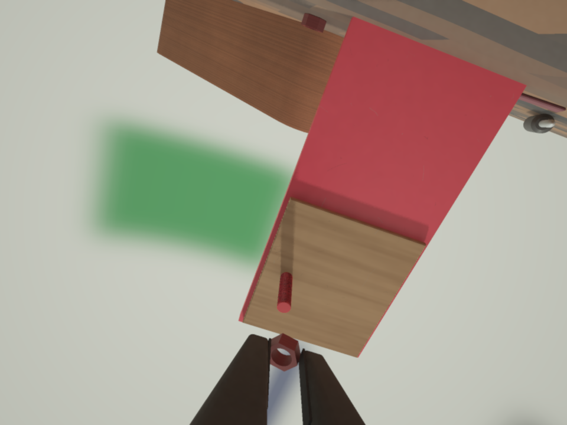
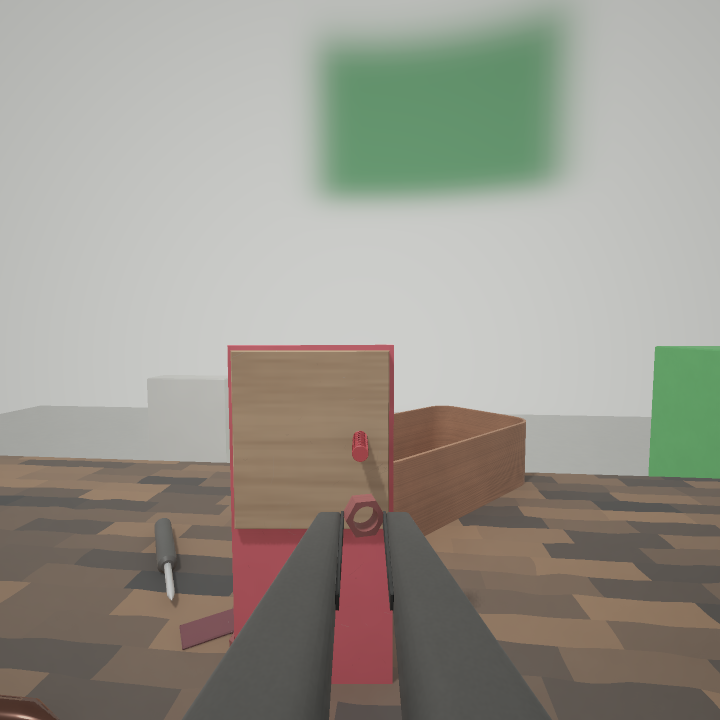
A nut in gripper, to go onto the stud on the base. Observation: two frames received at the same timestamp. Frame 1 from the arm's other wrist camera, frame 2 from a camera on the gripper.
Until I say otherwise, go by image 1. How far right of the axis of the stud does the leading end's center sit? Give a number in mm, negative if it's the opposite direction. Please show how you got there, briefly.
Leading end at (285, 346), stud at (283, 307)
Gap along the axis ≈ 27.7 mm
Pushed straight on, it lands at (289, 293)
Its miss has a component of 4.4 px right
Scale that way ≈ 2.46 px/mm
Offset = 4.4 / 2.46 = 1.8 mm
So: +1.8

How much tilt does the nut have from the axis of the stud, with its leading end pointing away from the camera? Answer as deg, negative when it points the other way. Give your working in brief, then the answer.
Leading end at (285, 346)
10 mm back along its center line: (276, 368)
If it were straight, that would be at (284, 371)
The difference has a component of 1.6 px towards the camera
At about 2.35 px/mm, that's 1.6 / 2.35 = 0.7 mm
Its tail end leans asin(0.7 / 10) = 4° that way, so its leading end points away from the camera
So: +4

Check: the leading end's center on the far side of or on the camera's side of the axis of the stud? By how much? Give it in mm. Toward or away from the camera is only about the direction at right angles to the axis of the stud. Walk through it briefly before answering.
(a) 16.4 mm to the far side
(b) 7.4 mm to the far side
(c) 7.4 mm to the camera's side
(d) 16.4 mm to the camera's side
Image 1: leading end at (285, 346), stud at (283, 307)
Image 2: leading end at (361, 510), stud at (360, 453)
Let g be the gap along the axis, d the offset away from image 1's camera, and s the offset to the right in image 1
s ≈ 1.8 mm
In image 1 it looks 12.2 mm out along the axis: 0.65 g + 0.76 d - 0.01 s = 12.2
In image 2 it looks 15.5 mm out along the axis: 0.3 g - 0.92 d + 0.26 s = 15.5
Solving: g = 27.4 mm, d = -7.4 mm
So: c
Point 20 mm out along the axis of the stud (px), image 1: (280, 344)
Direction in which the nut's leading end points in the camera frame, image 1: [0.29, -0.33, 0.90]
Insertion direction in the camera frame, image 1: [0.06, -0.42, 0.90]
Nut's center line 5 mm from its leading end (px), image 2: (365, 518)
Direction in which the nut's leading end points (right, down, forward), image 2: [-0.24, -0.07, 0.97]
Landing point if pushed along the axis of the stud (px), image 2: (361, 475)

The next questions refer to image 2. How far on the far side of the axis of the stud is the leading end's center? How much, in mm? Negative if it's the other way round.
+7.7

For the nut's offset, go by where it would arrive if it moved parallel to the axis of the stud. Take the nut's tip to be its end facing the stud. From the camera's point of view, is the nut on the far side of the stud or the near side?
The far side
